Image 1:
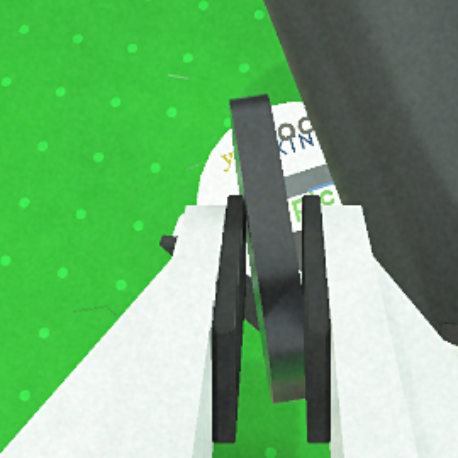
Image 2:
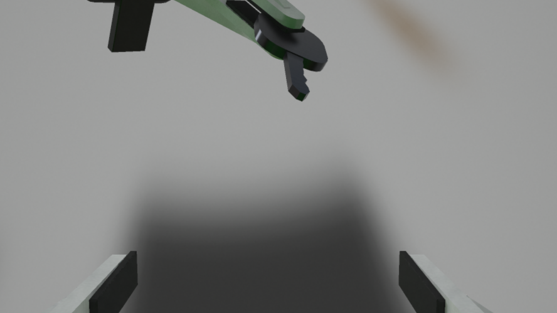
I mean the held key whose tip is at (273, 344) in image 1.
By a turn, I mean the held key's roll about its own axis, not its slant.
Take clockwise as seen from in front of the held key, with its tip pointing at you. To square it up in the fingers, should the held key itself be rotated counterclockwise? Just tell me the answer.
yes

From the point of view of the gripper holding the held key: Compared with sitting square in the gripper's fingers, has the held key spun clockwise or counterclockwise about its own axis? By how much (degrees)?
counterclockwise, 9°

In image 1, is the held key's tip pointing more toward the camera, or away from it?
away

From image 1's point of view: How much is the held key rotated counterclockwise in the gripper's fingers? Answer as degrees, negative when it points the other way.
9

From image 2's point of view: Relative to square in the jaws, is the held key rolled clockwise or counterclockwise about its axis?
clockwise
